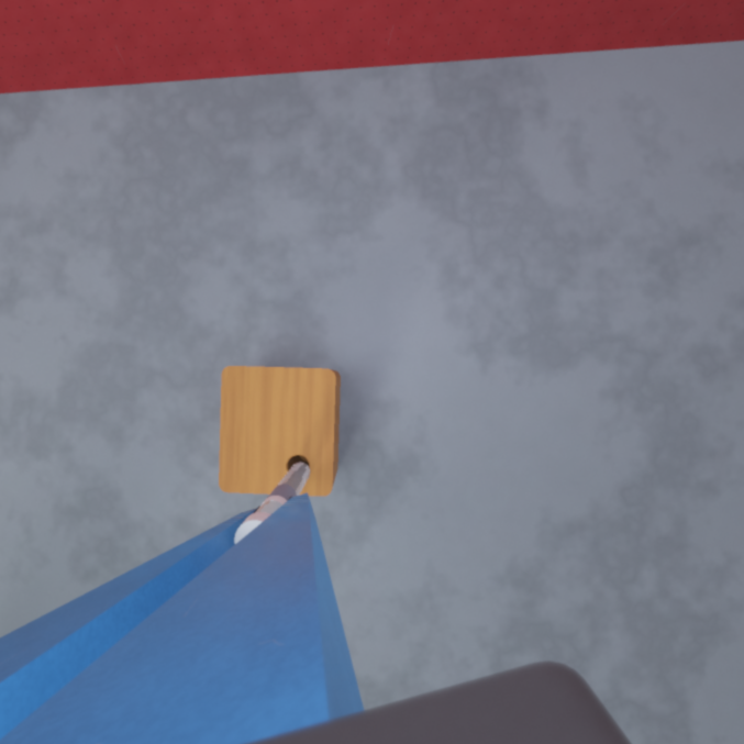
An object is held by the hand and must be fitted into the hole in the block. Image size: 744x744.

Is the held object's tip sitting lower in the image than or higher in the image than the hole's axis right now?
lower
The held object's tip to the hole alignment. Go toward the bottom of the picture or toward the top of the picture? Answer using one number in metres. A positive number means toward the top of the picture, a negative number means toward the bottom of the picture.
+0.0025
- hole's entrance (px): (297, 466)
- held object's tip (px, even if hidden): (300, 471)
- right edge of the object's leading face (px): (309, 471)
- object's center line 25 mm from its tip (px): (291, 486)
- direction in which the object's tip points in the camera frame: [0.03, -0.01, 1.00]
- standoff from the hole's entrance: 0.0002 m
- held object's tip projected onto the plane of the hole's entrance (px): (300, 471)
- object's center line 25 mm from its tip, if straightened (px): (291, 486)
